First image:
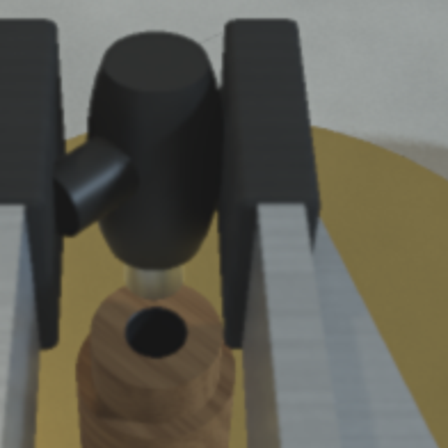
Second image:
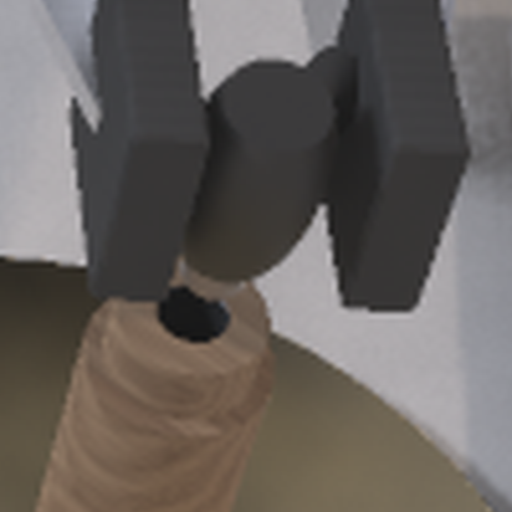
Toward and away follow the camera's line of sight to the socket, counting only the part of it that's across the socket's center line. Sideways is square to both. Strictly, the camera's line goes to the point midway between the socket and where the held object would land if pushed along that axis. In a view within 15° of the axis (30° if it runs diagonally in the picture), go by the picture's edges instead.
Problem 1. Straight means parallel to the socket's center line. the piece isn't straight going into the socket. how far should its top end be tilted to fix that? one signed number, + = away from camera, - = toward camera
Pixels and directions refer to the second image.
+6.7°

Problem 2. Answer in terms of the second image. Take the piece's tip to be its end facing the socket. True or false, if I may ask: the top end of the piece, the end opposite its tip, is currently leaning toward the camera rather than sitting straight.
True

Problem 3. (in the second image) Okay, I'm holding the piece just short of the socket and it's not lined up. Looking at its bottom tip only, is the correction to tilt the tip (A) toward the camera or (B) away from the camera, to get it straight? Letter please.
A

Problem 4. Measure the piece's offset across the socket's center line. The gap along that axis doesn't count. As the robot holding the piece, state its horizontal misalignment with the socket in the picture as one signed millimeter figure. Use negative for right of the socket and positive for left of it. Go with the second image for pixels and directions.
-1 mm

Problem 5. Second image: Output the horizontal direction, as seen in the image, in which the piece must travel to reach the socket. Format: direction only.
left

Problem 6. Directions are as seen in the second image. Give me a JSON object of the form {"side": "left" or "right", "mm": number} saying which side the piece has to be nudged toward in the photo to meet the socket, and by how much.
{"side": "left", "mm": 1}

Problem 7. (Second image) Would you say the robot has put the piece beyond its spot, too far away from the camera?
No

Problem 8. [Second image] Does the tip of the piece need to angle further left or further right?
Further right

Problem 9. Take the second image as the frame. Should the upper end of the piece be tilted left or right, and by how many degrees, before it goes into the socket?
Left, 2.3 degrees
